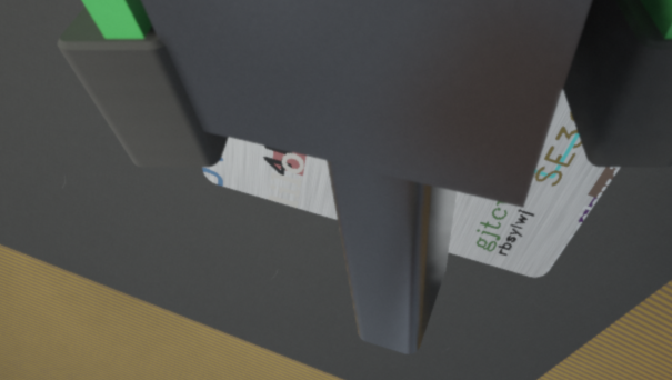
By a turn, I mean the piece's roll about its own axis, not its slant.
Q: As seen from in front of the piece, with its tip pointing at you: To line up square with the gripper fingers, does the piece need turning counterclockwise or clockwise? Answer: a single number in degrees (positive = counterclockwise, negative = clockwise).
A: -19

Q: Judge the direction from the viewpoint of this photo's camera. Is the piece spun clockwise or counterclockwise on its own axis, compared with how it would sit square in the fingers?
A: Clockwise

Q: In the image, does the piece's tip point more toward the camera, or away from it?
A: Away
